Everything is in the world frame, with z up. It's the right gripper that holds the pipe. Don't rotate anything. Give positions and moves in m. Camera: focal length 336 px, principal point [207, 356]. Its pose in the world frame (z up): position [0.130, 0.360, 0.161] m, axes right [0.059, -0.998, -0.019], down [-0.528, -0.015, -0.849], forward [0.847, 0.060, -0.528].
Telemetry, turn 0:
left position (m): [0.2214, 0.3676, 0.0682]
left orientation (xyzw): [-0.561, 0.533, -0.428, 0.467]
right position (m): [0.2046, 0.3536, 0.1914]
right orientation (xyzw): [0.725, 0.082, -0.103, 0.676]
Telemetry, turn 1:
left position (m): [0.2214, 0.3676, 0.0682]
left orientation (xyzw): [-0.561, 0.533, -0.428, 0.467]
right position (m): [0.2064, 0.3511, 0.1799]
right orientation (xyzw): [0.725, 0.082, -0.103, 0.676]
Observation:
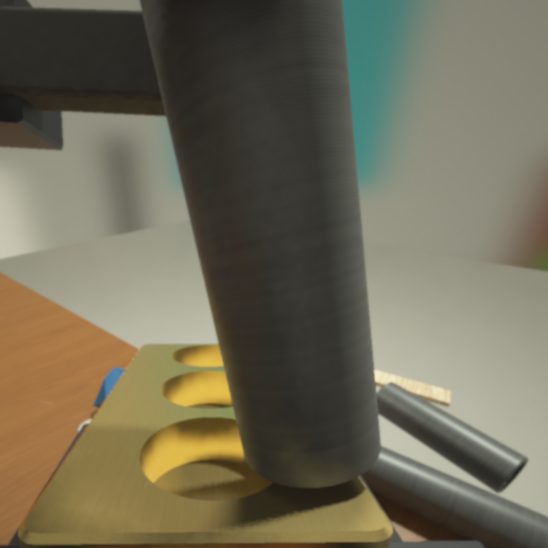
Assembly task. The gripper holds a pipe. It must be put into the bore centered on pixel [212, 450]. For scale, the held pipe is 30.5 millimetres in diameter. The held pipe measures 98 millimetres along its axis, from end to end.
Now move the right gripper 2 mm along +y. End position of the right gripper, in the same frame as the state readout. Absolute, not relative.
[0.2064, 0.3531, 0.1799]
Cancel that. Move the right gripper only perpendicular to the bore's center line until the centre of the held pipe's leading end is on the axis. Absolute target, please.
[0.2077, 0.3735, 0.1796]
